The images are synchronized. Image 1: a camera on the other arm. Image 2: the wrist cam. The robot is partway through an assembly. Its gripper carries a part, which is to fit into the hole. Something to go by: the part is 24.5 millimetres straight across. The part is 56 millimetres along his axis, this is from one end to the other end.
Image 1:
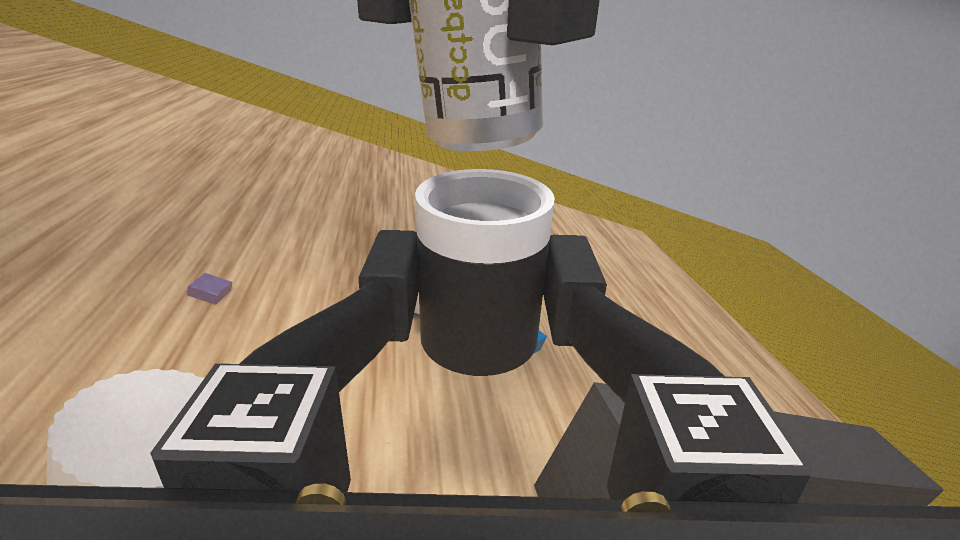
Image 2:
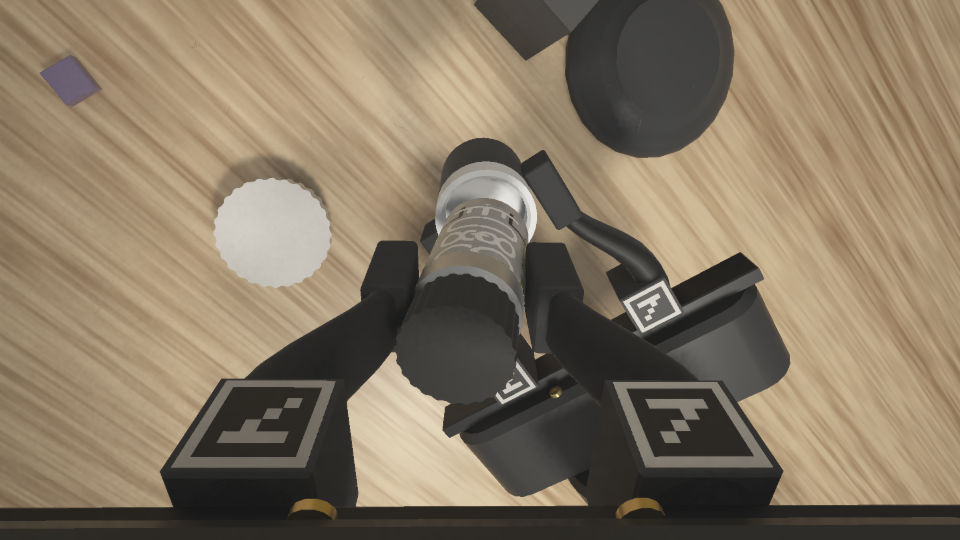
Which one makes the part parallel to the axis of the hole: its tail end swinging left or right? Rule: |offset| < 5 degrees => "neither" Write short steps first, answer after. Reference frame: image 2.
Leading end at (485, 236)
50 mm back along its center line: (459, 338)
If it were straight, that would be at (493, 337)
The difference has a component of 34.1 px left
At about 5.02 px/mm, that's 34.1 / 5.02 = 6.8 mm
Its tail end leans asin(6.8 / 50) = 8° that way, so its leading end points right
Answer: right

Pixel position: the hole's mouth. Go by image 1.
(484, 193)

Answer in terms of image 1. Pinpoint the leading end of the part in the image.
(485, 138)

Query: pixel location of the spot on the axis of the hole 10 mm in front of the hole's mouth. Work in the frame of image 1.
(486, 150)

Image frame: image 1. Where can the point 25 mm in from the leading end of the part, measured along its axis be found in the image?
(475, 6)

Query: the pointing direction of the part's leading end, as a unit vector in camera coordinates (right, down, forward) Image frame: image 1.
[0.08, 0.88, 0.47]

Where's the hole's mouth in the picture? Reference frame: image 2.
(486, 219)

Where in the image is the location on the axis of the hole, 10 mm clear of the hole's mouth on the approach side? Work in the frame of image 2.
(487, 232)

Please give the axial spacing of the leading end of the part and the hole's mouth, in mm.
12.7 mm

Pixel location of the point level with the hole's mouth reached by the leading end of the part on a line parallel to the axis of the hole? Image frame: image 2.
(484, 219)

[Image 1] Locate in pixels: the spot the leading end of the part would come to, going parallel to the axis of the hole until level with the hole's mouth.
(483, 193)
